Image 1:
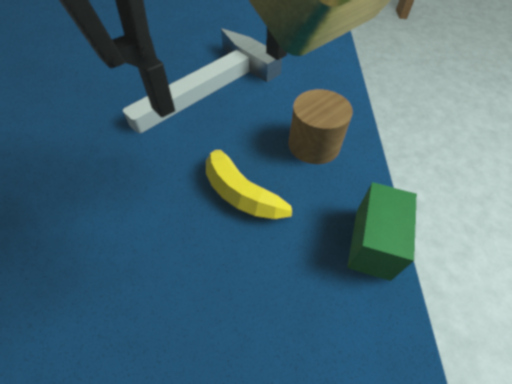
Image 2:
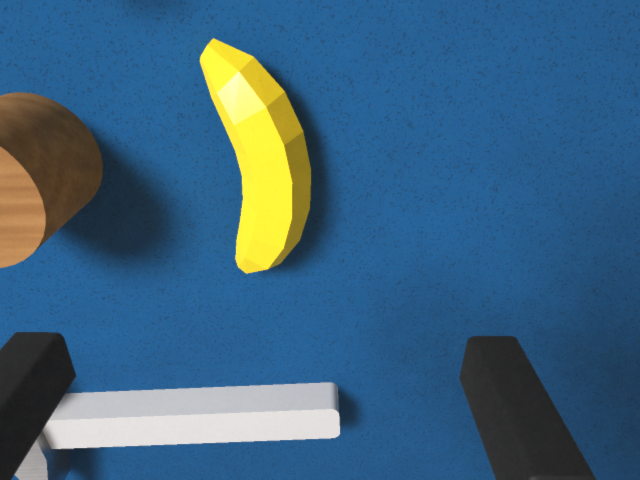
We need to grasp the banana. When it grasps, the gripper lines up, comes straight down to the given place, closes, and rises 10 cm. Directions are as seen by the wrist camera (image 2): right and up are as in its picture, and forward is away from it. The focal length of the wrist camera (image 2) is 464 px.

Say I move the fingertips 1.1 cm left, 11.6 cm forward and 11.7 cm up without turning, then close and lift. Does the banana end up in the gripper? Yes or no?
No

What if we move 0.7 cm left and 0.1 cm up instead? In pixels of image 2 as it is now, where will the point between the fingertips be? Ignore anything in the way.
(235, 350)

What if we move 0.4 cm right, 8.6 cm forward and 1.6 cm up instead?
(303, 261)
